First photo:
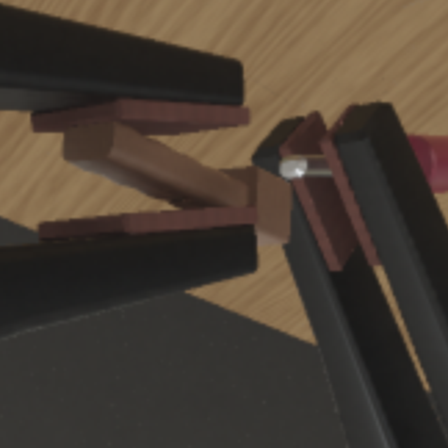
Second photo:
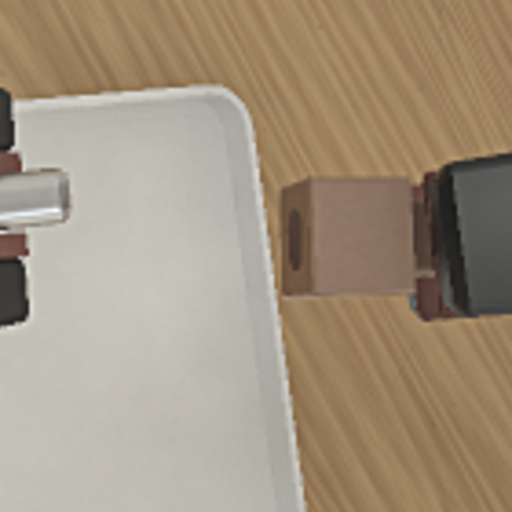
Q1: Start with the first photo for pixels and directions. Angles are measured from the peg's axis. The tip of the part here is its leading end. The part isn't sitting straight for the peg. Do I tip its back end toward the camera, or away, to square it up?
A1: Away

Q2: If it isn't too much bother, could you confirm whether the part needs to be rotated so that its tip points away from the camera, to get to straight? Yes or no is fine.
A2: No

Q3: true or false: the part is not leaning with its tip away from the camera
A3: false

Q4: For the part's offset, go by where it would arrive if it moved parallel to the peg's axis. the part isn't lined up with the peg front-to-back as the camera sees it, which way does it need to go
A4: back, away from the camera

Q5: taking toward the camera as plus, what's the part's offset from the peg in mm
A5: +7.6 mm

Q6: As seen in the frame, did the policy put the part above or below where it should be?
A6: Below

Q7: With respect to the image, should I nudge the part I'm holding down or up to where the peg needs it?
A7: up

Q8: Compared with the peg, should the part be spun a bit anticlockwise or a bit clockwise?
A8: anticlockwise

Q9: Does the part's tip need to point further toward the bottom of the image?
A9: No

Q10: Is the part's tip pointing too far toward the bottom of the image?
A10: Yes
